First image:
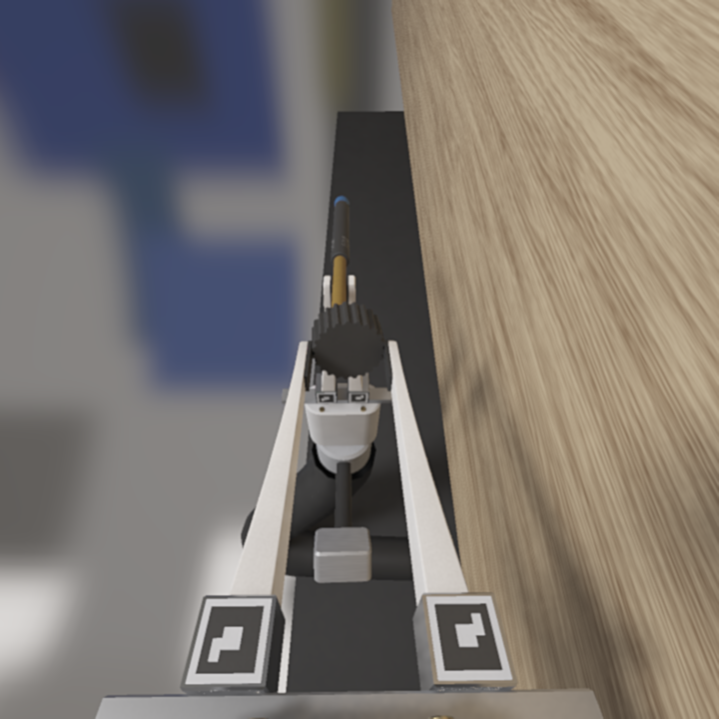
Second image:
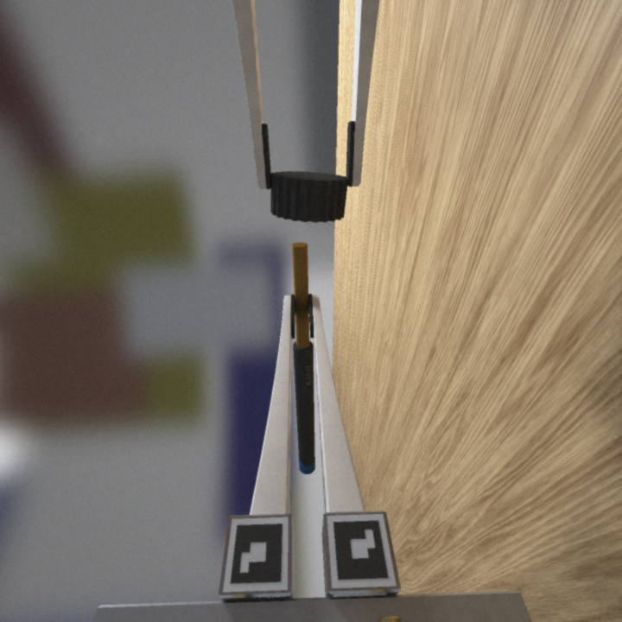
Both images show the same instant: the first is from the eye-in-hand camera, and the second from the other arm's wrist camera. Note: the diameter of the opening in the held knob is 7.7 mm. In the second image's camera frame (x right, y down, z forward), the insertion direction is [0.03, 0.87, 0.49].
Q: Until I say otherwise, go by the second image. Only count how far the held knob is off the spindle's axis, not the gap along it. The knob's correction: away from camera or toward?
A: Away from the camera.
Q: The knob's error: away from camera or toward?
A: Toward the camera.
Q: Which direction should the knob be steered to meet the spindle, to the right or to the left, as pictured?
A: It should be steered to the left.
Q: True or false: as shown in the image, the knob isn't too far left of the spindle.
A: True
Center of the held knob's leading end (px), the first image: (346, 331)
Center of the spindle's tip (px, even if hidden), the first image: (338, 312)
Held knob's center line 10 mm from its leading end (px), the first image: (348, 344)
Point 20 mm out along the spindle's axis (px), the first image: (337, 336)
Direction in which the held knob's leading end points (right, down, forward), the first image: [-0.09, -0.66, 0.75]
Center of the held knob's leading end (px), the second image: (307, 213)
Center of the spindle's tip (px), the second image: (299, 244)
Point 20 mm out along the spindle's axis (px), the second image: (298, 200)
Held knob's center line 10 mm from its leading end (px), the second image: (308, 190)
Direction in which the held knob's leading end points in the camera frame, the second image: [-0.05, 0.87, 0.49]
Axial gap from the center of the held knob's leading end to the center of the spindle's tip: 14.5 mm
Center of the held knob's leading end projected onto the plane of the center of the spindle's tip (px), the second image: (308, 245)
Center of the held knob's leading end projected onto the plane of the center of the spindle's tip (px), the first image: (346, 314)
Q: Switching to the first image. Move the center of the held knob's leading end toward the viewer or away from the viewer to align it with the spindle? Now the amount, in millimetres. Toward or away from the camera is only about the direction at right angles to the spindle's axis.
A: 1.1 mm toward
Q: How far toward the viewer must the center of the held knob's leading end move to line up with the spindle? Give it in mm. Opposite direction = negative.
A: 1.1
